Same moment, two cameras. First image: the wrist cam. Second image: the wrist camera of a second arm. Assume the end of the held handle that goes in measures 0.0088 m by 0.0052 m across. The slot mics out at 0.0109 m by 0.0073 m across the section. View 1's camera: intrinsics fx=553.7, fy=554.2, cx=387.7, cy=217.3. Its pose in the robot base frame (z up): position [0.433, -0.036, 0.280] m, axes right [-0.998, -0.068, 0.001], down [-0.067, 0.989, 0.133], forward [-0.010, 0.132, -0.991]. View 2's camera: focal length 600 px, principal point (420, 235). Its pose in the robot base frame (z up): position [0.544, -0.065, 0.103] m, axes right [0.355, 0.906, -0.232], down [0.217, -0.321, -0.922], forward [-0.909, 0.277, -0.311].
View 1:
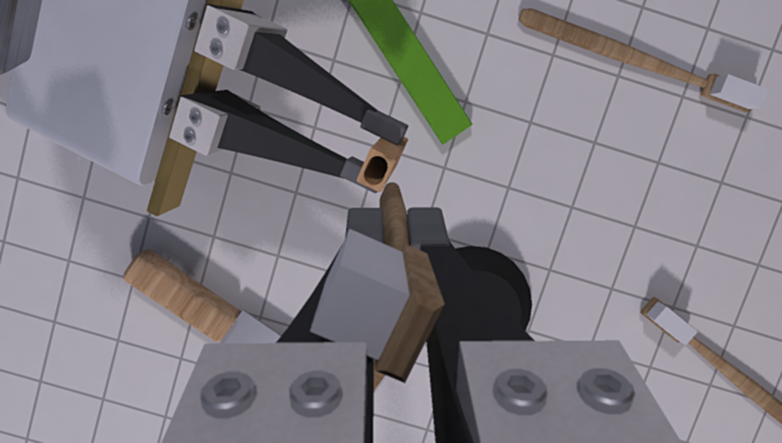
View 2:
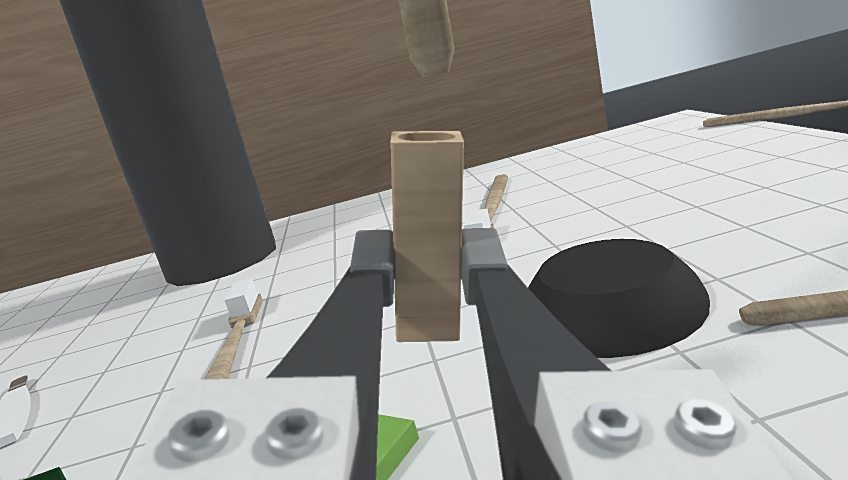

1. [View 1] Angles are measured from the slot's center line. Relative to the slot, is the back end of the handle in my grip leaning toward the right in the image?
Yes

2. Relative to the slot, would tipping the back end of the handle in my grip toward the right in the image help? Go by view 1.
No

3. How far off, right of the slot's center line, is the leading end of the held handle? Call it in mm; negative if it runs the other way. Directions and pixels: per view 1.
6.4

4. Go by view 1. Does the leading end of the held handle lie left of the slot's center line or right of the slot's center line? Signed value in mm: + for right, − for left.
6.4

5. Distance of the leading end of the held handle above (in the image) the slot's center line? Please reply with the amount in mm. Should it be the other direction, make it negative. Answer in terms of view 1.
-5.1

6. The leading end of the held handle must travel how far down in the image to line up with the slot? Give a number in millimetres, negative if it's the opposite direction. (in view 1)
-5.1

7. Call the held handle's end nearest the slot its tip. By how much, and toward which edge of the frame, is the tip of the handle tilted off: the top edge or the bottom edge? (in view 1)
7.5° toward the bottom edge

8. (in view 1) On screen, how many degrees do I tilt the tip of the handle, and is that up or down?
7.5°, up

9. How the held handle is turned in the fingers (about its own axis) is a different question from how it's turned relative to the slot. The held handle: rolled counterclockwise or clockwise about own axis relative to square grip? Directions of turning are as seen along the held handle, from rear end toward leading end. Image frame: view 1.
clockwise

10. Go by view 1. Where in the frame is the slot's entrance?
(375, 170)

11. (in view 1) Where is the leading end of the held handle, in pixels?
(389, 193)

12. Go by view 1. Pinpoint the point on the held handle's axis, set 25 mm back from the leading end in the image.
(391, 205)

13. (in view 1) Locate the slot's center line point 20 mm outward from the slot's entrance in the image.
(365, 184)

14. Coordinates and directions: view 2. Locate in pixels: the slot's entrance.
(426, 136)

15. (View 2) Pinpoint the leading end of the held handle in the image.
(435, 74)

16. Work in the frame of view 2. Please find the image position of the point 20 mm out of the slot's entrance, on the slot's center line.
(426, 24)

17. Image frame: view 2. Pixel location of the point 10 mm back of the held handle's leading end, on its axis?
(426, 20)

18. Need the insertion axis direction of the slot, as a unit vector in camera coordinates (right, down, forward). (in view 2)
[0.01, 0.93, 0.37]

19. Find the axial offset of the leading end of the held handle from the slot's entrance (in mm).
10.5

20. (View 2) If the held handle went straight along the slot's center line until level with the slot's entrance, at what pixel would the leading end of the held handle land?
(435, 127)

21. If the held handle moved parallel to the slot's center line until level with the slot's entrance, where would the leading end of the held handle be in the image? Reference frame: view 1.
(393, 185)
